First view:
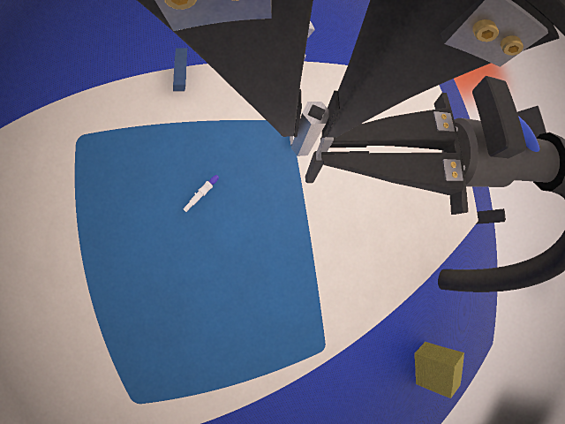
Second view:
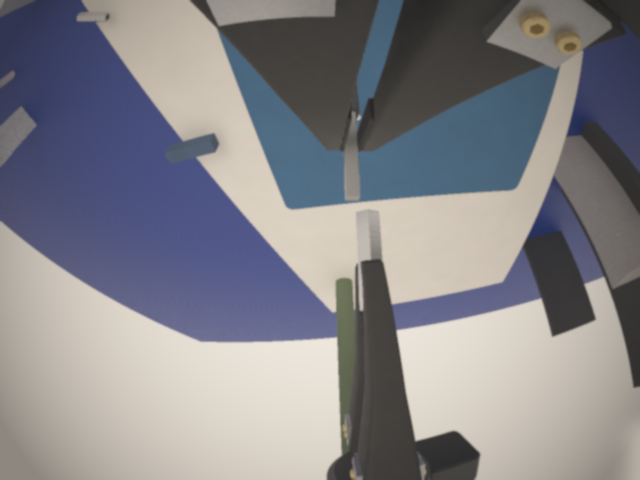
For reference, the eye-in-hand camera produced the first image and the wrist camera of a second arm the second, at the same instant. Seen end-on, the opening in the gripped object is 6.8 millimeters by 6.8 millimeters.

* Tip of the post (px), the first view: (328, 135)
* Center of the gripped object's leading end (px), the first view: (301, 147)
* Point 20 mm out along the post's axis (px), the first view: (334, 122)
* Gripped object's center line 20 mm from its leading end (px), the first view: (306, 135)
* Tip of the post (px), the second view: (352, 198)
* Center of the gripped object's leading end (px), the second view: (367, 213)
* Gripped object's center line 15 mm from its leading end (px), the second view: (368, 241)
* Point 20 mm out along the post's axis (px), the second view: (353, 241)
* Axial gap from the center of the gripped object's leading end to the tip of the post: 0.2 cm
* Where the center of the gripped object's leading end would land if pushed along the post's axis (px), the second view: (366, 209)
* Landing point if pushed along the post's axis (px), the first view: (301, 148)

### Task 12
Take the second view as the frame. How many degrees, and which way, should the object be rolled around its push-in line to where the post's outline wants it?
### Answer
24° counterclockwise.

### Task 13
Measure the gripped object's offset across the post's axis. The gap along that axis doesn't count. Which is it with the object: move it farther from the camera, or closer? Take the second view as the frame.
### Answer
Move it closer to the camera, 21 mm.

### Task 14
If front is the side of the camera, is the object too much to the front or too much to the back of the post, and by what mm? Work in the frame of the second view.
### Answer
Too much to the back, 21 mm.

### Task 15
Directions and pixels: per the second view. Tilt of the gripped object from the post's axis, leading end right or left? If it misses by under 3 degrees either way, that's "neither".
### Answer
neither

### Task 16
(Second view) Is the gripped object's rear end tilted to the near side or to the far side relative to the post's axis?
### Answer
Near side

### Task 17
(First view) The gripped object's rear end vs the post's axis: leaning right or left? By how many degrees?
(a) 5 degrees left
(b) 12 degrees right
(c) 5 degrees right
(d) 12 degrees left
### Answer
c

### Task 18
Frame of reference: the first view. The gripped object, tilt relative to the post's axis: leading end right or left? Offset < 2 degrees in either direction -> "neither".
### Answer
Left

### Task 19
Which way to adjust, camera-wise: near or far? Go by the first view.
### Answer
Far.
